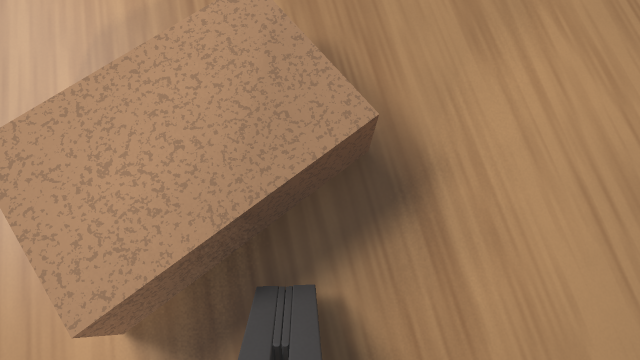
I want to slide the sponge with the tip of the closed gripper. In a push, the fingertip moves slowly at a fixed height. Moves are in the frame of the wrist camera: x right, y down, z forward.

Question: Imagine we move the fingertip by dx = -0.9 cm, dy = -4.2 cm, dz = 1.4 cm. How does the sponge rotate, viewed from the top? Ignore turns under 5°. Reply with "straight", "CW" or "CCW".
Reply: CCW

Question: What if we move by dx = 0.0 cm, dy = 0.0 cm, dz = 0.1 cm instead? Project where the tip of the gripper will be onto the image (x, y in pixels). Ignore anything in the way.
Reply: (287, 299)
